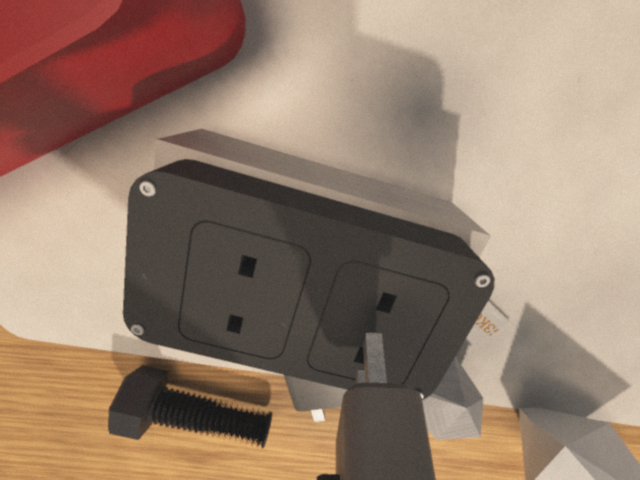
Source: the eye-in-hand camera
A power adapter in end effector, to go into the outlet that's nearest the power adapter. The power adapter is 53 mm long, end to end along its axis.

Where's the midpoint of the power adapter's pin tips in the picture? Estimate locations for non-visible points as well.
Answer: (367, 356)
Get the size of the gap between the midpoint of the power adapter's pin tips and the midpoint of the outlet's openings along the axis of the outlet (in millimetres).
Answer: 13.3
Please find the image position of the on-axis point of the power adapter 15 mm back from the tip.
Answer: (371, 413)
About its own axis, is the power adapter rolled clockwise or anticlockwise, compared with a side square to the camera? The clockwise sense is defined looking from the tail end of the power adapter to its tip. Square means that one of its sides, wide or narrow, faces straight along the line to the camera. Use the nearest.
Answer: Clockwise
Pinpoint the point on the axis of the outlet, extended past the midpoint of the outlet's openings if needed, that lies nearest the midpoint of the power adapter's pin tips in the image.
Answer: (379, 360)
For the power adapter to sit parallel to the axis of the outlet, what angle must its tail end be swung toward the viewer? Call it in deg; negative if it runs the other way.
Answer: +21.3
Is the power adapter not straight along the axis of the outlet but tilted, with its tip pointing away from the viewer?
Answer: No
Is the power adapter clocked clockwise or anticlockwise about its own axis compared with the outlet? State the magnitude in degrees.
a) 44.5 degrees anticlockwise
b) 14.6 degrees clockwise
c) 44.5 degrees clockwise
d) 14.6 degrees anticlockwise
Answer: d
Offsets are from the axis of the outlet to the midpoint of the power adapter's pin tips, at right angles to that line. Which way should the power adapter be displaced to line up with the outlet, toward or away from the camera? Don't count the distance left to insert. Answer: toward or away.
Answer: away
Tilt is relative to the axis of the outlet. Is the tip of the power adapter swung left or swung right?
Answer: It's swung right.
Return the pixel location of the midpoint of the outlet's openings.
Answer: (374, 330)
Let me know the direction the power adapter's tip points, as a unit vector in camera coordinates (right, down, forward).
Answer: [0.04, -0.71, 0.70]
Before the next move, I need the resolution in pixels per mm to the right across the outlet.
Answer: 3.1
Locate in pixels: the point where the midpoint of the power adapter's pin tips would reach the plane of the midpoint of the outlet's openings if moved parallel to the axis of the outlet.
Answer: (363, 326)
